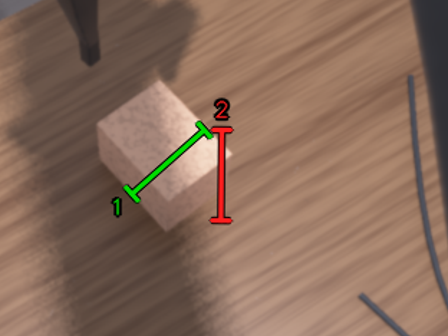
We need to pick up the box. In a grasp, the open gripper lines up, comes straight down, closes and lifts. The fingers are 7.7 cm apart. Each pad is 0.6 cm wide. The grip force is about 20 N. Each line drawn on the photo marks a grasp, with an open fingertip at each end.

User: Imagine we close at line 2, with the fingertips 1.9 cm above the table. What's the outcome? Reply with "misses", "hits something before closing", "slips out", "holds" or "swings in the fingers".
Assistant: slips out
